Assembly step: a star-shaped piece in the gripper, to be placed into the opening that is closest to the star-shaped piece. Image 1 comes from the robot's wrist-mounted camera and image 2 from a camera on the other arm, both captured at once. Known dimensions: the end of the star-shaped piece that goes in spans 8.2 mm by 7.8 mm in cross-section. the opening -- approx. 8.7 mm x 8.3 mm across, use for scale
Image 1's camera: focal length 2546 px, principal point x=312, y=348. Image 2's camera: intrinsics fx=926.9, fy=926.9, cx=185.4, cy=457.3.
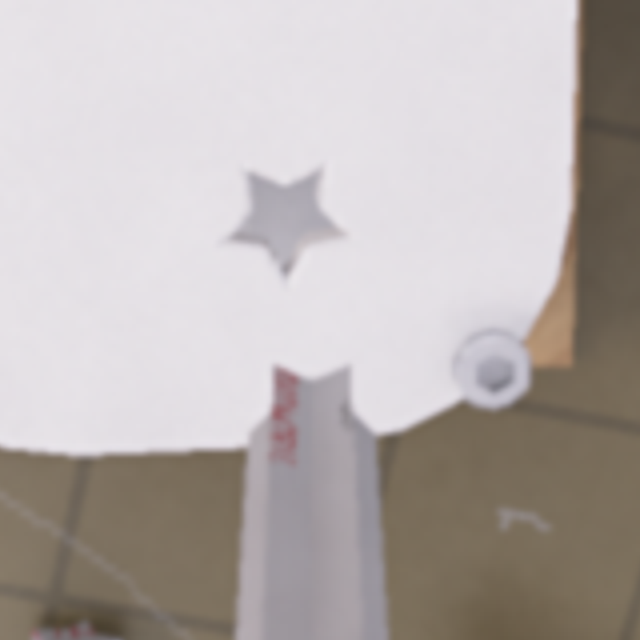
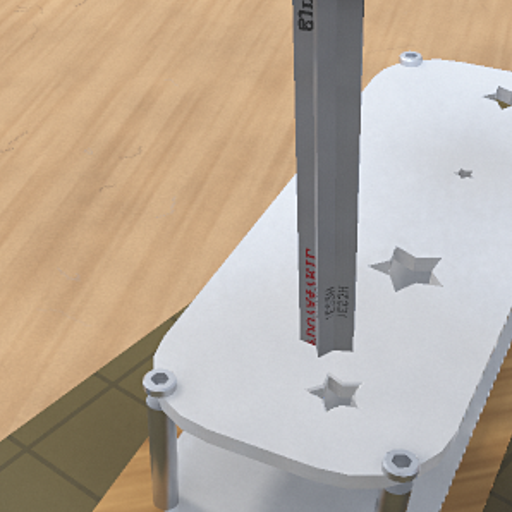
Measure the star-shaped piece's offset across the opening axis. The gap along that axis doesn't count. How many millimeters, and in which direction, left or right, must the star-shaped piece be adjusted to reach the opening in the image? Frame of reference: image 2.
2.2 mm, right
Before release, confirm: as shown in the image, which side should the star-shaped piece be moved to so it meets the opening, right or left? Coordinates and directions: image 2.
Right
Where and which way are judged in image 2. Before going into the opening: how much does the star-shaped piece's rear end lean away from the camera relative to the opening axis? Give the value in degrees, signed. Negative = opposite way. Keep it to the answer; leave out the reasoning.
1
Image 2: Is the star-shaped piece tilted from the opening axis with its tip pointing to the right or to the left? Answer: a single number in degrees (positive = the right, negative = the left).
5
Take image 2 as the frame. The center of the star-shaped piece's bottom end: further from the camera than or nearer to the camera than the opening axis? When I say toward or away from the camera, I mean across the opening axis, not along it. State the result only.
nearer
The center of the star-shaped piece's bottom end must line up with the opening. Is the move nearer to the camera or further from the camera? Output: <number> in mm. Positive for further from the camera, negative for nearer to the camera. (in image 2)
7.5
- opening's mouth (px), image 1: x=287, y=221
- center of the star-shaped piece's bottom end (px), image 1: x=311, y=413
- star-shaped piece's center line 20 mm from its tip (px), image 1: x=311, y=540
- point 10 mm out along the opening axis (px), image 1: x=300, y=265
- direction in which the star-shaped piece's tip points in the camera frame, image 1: [0.00, -0.35, 0.94]
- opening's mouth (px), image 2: x=336, y=392
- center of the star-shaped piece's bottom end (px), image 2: x=329, y=340
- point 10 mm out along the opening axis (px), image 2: x=343, y=346
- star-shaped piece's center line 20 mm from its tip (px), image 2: x=330, y=220
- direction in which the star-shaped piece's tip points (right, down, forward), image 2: [0.10, 0.70, 0.70]
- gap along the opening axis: 17.2 mm
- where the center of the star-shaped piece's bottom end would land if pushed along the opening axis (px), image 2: x=319, y=422
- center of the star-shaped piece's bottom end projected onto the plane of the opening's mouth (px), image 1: x=288, y=325
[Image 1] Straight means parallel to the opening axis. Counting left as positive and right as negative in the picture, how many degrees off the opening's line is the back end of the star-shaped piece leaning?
5°
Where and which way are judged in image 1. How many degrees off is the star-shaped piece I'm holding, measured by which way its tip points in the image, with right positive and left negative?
5°
